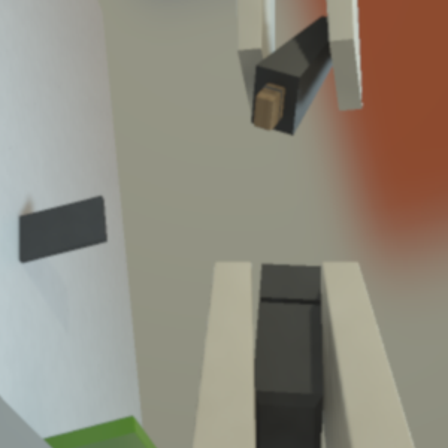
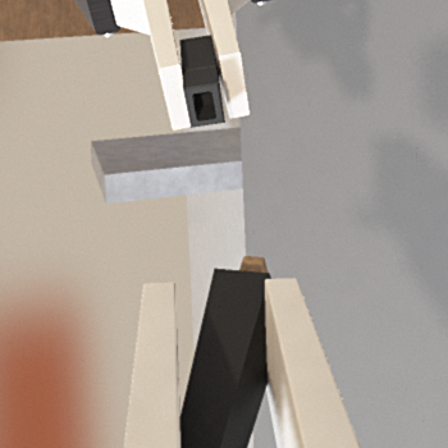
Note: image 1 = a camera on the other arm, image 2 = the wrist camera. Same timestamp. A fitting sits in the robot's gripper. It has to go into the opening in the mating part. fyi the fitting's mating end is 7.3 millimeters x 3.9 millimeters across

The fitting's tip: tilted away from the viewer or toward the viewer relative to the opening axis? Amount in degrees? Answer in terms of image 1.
0.5° toward
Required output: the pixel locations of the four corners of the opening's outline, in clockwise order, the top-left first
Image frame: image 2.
(191, 94), (211, 90), (216, 118), (196, 121)
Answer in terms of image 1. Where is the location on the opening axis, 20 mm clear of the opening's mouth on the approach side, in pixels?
(293, 211)
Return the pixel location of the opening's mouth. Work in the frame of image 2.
(204, 106)
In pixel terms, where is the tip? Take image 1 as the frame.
(263, 114)
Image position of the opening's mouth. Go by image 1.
(290, 296)
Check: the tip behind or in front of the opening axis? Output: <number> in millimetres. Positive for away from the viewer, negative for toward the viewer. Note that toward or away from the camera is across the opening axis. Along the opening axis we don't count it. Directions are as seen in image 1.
+0.4
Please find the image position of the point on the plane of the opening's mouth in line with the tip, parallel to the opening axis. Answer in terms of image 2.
(231, 102)
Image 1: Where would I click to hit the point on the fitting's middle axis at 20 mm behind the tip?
(297, 73)
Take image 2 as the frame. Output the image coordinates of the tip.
(257, 270)
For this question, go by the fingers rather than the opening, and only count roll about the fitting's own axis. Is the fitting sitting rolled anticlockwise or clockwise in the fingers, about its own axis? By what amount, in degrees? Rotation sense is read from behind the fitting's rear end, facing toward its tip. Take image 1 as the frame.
13.5° anticlockwise
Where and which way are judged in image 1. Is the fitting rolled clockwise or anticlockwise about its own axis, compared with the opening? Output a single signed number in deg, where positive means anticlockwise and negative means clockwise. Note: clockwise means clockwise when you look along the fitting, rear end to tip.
+4.8
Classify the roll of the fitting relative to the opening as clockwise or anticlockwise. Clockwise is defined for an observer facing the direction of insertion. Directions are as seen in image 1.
Anticlockwise
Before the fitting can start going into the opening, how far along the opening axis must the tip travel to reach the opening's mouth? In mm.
51.5 mm
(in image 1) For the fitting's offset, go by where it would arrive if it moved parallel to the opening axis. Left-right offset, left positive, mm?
6.6 mm
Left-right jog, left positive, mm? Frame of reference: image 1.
-6.6 mm
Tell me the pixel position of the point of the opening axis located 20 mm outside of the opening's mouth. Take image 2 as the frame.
(209, 160)
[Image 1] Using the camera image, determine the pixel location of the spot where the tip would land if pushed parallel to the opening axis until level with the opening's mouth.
(245, 294)
